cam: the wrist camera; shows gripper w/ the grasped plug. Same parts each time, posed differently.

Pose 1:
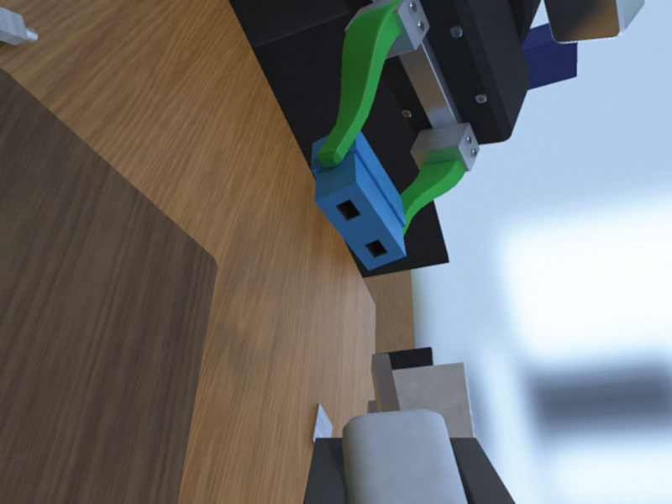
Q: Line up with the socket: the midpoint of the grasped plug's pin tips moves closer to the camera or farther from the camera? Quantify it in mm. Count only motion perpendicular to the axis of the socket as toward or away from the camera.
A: farther, 2.4 mm
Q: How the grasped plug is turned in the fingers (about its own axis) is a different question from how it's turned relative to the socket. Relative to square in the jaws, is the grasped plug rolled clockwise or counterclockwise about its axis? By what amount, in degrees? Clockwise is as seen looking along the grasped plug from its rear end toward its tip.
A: 0°
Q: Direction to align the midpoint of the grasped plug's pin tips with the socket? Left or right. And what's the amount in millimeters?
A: left, 1.0 mm
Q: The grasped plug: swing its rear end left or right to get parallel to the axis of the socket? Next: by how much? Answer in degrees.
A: left, 5°
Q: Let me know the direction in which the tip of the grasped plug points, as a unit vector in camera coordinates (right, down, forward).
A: [-0.09, -0.67, 0.74]

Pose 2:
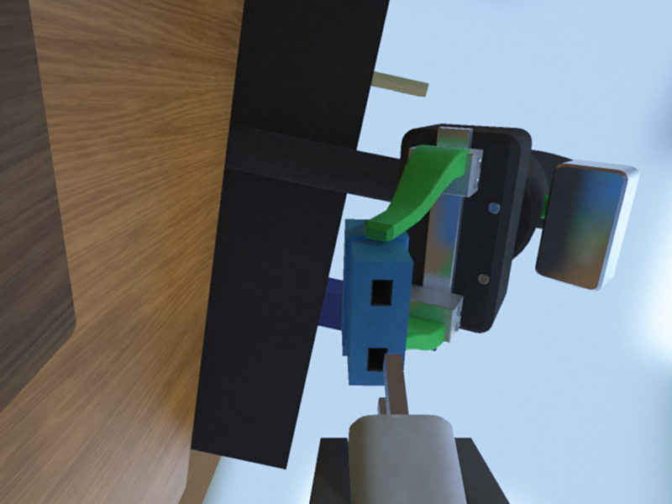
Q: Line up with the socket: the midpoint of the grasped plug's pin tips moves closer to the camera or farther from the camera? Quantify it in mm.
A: closer, 7.2 mm
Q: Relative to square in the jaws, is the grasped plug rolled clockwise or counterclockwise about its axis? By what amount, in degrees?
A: 0°
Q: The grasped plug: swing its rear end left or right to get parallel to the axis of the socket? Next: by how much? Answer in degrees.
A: right, 5°
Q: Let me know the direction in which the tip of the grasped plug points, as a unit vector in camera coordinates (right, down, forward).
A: [0.00, -0.71, 0.71]

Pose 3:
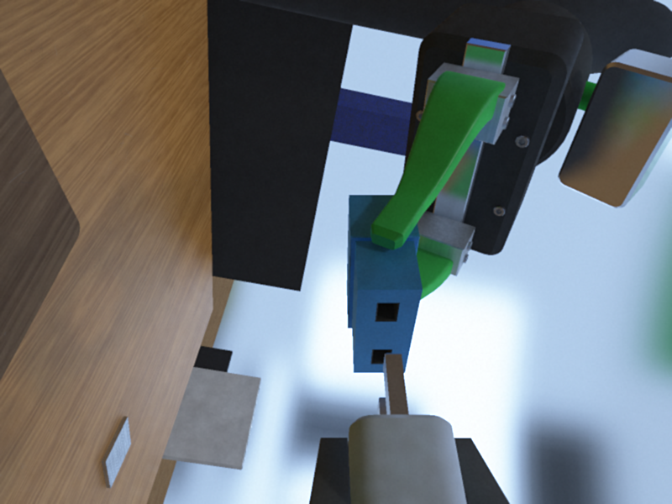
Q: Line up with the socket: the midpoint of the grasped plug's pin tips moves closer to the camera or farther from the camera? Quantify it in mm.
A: 0.0 mm
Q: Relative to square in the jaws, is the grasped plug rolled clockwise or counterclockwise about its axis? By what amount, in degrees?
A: 0°
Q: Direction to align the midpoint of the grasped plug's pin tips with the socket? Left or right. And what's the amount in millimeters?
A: 0.0 mm
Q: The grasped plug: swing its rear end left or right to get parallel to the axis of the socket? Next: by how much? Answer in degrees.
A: 0°
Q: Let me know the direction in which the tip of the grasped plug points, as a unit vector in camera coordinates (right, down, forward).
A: [0.00, -0.71, 0.71]

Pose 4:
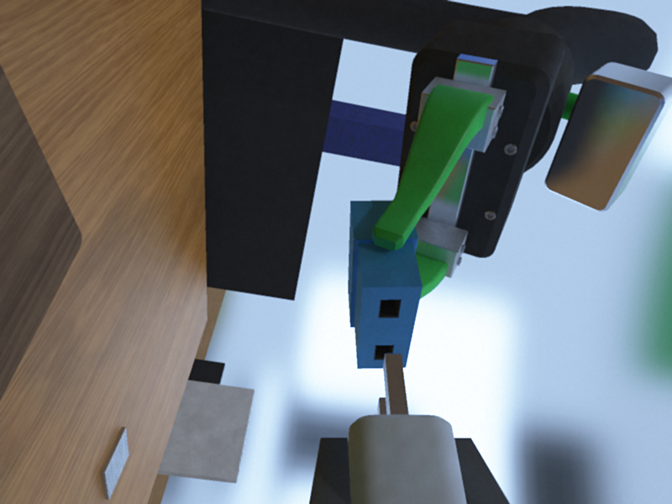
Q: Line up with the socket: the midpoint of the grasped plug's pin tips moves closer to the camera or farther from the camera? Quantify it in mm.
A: farther, 6.0 mm
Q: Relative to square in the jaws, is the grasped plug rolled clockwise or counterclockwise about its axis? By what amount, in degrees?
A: 0°
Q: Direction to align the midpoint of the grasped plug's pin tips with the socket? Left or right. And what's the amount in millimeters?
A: right, 1.3 mm
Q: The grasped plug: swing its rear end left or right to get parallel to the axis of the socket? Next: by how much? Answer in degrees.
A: right, 2°
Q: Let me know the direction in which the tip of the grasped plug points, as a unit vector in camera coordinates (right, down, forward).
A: [0.00, -0.71, 0.71]

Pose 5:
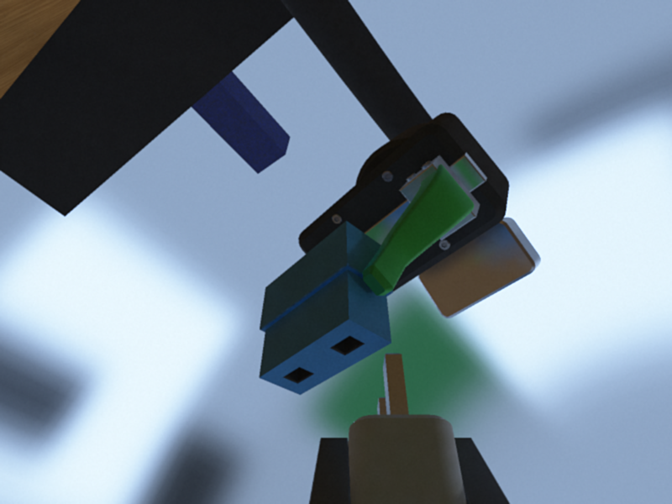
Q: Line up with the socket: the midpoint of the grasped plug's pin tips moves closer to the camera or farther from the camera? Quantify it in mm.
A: farther, 8.3 mm
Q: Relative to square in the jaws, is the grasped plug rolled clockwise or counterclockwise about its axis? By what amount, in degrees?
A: 0°
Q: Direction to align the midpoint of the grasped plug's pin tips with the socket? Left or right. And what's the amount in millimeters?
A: left, 18.2 mm
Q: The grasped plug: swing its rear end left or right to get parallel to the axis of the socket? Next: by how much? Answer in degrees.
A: 0°
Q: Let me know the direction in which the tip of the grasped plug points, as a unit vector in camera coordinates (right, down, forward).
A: [0.00, -0.71, 0.71]

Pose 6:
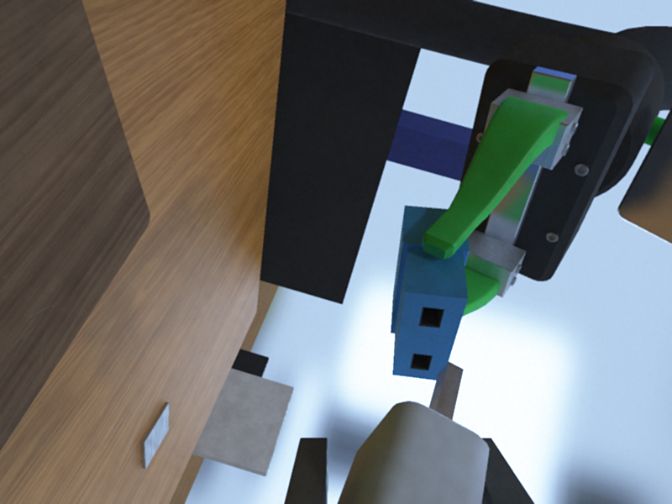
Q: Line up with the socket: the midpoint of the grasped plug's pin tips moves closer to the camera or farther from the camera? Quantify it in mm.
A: farther, 3.0 mm
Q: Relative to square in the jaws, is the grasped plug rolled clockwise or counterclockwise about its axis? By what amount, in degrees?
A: clockwise, 17°
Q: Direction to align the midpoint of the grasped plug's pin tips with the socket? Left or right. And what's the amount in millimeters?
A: left, 1.7 mm
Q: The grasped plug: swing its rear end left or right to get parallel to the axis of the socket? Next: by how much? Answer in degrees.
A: right, 13°
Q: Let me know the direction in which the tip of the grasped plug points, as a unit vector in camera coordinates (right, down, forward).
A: [0.38, -0.58, 0.72]

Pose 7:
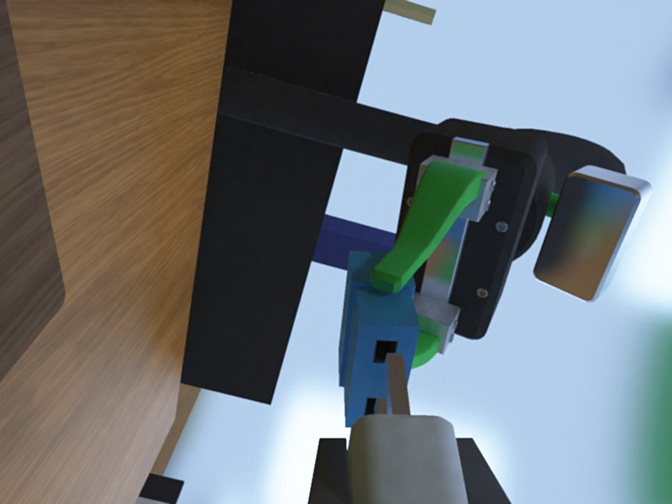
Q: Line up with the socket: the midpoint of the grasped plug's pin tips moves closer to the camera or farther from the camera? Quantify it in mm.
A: farther, 8.2 mm
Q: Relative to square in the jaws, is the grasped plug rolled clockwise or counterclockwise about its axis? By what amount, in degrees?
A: clockwise, 3°
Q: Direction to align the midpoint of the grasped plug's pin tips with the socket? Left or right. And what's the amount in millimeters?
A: left, 2.0 mm
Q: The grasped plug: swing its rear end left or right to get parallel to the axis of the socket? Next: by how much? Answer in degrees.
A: right, 3°
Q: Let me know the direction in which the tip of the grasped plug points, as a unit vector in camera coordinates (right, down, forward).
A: [0.00, -0.71, 0.71]

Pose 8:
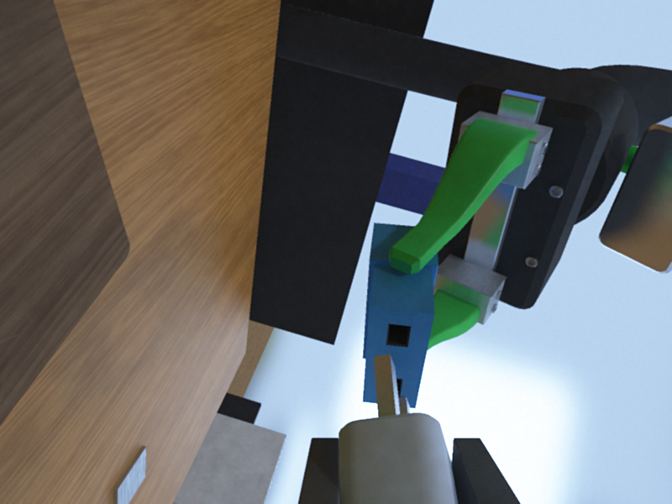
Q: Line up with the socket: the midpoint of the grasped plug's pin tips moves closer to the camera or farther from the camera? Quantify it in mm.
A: farther, 2.6 mm
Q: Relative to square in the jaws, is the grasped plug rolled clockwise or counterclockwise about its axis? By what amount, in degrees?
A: counterclockwise, 16°
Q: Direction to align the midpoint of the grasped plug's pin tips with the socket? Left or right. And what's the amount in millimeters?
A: right, 0.2 mm
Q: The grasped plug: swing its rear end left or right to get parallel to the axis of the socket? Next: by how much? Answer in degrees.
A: left, 7°
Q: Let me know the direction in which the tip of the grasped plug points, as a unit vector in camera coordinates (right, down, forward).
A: [0.00, -0.71, 0.71]
